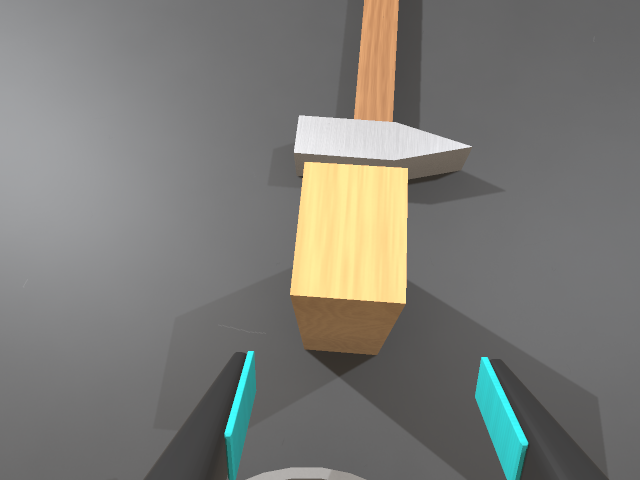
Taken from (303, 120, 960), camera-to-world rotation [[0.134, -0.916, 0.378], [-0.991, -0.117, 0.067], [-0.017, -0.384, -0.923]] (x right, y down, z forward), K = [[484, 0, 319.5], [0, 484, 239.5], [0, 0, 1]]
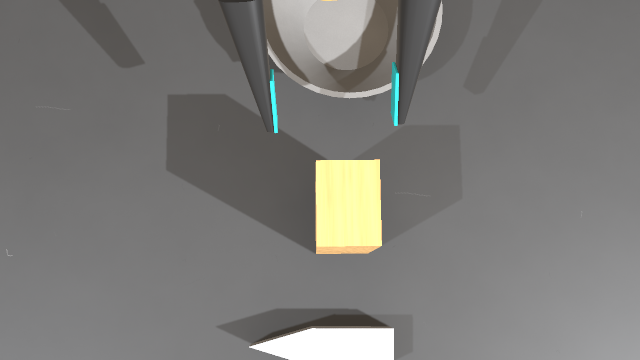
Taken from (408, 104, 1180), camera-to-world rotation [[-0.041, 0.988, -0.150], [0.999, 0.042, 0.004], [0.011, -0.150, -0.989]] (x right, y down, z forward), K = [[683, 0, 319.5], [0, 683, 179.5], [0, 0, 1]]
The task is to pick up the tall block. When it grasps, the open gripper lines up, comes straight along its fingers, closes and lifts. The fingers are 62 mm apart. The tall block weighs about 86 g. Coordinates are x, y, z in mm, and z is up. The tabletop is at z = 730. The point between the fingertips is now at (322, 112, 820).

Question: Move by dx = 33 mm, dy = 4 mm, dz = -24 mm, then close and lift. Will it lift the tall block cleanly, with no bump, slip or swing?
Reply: Yes
